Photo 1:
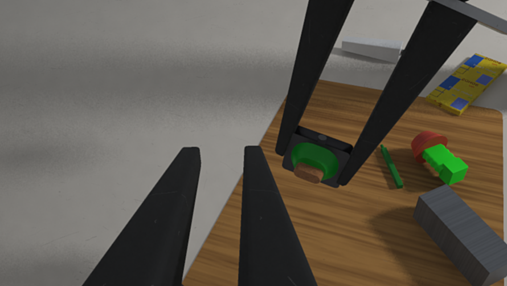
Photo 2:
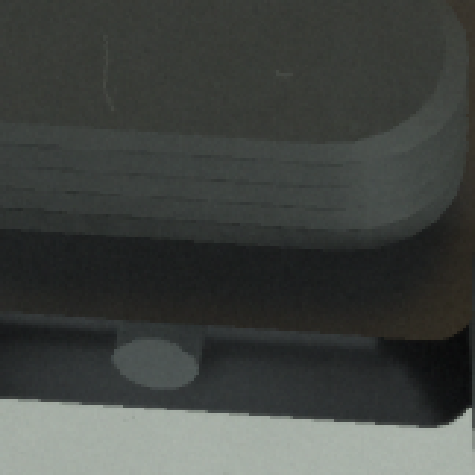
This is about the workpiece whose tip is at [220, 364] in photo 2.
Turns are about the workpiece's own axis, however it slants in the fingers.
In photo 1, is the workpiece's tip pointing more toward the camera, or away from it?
Toward
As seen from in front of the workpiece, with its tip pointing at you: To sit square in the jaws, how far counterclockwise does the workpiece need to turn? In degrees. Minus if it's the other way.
-7
